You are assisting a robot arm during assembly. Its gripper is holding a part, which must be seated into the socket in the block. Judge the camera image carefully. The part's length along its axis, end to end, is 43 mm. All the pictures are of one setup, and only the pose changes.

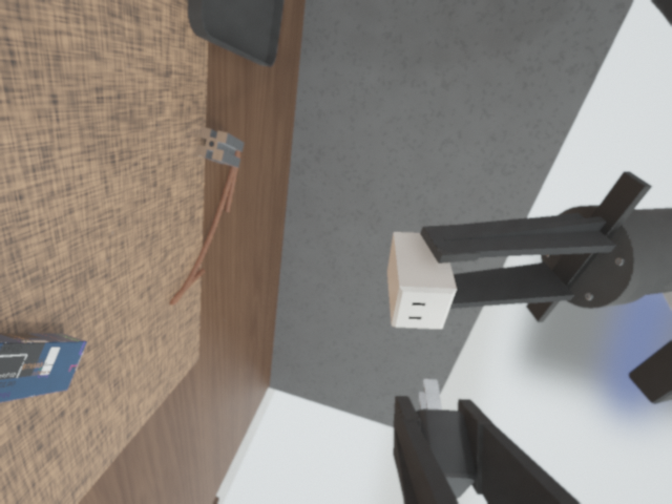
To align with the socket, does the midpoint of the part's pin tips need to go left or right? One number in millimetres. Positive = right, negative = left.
0
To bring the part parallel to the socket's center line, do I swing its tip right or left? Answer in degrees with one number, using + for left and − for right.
0
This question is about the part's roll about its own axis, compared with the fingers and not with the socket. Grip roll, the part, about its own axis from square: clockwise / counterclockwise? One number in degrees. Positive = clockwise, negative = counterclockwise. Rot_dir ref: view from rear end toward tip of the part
0
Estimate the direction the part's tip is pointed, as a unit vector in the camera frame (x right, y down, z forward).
[0.04, -0.69, 0.73]
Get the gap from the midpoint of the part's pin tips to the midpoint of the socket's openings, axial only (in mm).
45 mm

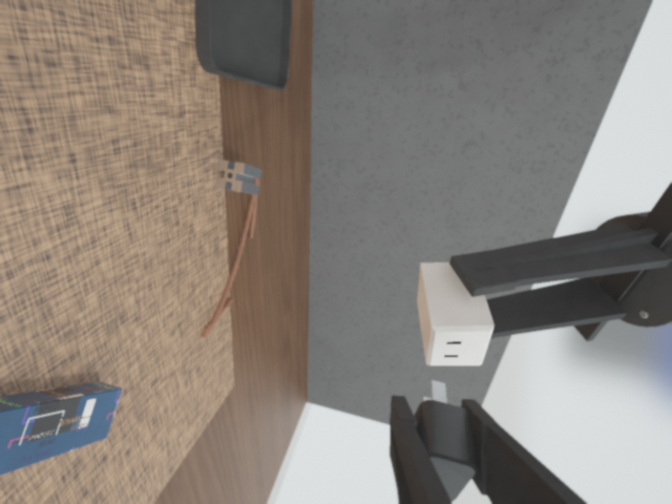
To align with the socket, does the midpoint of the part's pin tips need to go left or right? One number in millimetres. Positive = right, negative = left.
13
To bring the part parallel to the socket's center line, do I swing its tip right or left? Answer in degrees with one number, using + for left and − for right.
4
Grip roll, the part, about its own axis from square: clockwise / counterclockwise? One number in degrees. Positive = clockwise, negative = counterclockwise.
9
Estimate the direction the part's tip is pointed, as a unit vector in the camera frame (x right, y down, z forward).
[0.17, -0.51, 0.84]
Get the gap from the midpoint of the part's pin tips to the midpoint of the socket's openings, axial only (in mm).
23 mm

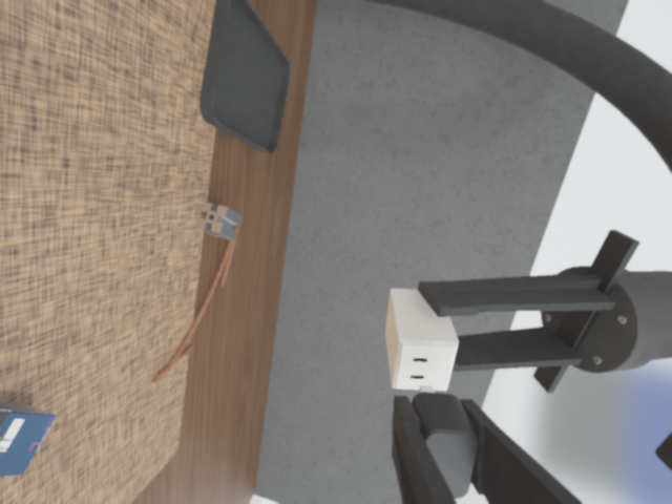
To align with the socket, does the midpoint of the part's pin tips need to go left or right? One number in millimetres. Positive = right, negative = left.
1
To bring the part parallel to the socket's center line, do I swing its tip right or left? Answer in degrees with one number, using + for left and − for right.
-5
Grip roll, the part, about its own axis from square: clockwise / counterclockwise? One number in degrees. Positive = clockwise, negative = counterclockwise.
3
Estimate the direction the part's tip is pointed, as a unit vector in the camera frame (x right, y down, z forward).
[0.02, -0.24, 0.97]
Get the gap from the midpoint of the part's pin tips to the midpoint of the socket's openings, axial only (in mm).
17 mm

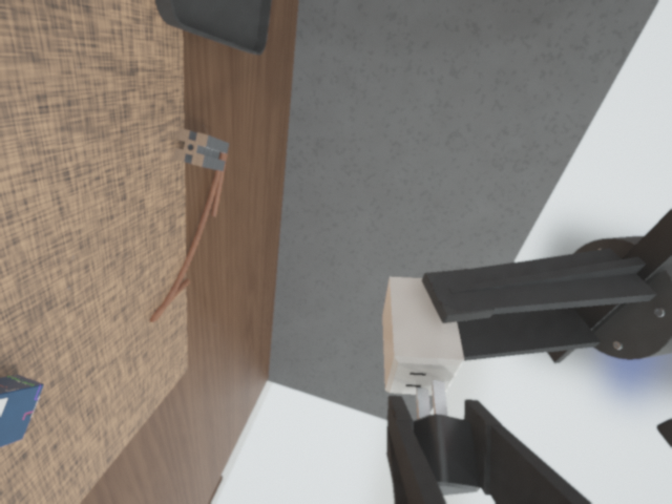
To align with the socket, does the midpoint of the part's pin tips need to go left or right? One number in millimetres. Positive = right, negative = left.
-6
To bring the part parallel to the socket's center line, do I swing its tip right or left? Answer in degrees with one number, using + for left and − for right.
2
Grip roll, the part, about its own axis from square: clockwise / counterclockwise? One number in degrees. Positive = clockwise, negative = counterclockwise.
23
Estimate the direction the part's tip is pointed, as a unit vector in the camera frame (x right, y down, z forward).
[0.07, -0.78, 0.62]
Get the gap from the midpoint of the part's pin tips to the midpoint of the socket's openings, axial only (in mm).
1 mm
